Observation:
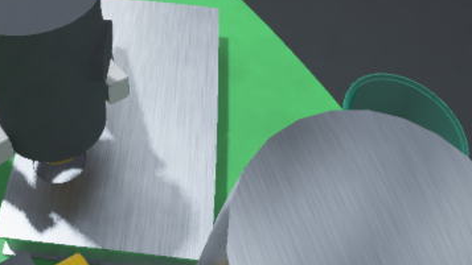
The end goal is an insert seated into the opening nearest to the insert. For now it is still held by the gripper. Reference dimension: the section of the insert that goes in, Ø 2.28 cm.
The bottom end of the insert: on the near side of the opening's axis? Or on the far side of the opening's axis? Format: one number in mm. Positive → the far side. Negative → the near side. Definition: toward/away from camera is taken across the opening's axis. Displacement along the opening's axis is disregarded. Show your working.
Tip at (58, 145), opening at (59, 160)
Gap along the axis ≈ 12.4 mm
Pushed straight in, it lands at (60, 160)
Its miss has a component of 0.7 px to the near side
Scale that way ≈ 1.65 px/mm
Offset = 0.7 / 1.65 = 0.4 mm
Final answer: -0.4
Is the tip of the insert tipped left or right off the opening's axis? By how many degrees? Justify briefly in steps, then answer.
Tip at (58, 145)
50 mm back along its center line: (44, 70)
If it were straight, that would be at (43, 70)
The difference has a component of 0.5 px right
At about 2.57 px/mm, that's 0.5 / 2.57 = 0.2 mm
Its top leans asin(0.2 / 50) = 0° that way
Final answer: 0 degrees
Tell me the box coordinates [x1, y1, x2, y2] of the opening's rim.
[33, 139, 85, 182]
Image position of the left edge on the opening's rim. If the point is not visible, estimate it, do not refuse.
(33, 165)
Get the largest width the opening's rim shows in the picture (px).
53
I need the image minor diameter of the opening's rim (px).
43
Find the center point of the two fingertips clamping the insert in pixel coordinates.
(61, 120)
